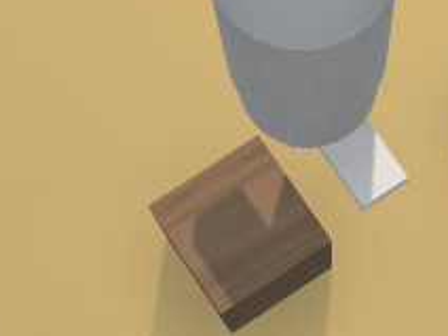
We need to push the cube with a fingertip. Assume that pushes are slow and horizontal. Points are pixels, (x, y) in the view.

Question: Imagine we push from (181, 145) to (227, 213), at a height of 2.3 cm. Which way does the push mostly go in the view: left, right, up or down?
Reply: down

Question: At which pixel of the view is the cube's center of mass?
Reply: (244, 238)

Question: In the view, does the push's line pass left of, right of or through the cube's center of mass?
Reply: Through it

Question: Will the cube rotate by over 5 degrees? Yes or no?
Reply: No
